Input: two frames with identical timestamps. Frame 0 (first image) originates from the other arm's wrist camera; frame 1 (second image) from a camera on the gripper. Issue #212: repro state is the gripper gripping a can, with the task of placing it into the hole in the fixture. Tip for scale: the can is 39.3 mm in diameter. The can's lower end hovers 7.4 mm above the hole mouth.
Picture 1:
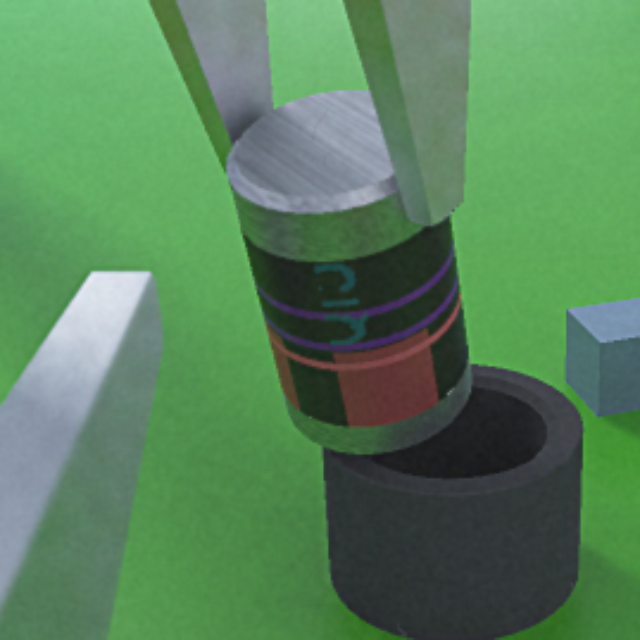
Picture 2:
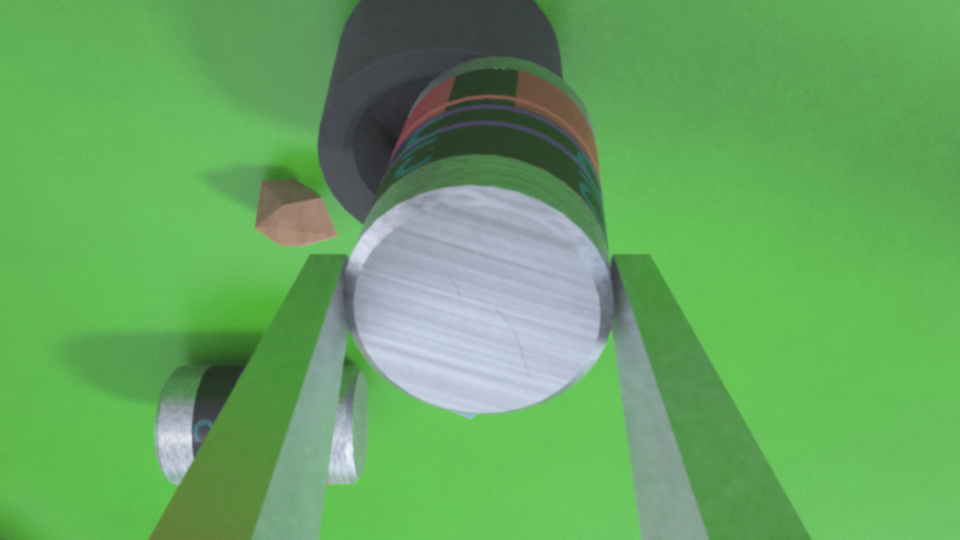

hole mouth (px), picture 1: (452, 422)
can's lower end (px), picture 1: (380, 393)
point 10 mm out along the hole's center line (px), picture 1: (451, 381)
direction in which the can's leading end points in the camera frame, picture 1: [0.12, 0.77, 0.62]
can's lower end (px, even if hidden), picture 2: (499, 148)
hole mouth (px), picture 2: (444, 160)
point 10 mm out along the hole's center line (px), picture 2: (442, 190)
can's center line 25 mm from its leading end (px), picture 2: (492, 201)
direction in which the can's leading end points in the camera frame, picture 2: [0.07, -0.51, 0.86]
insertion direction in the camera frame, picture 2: [0.01, -0.71, 0.70]
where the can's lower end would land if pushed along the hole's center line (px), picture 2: (499, 126)
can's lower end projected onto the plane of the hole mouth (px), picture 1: (381, 424)

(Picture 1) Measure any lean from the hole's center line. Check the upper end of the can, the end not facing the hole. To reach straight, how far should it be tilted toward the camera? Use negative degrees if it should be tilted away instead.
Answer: -14°

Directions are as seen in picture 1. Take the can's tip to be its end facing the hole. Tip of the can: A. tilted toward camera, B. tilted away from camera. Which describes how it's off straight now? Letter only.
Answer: B

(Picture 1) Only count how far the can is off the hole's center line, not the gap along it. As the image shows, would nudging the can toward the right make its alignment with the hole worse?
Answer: No

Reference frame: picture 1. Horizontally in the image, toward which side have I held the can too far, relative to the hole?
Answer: The left.

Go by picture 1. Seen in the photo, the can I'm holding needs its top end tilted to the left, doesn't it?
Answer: No

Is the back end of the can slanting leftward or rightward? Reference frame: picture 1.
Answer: It slants leftward.
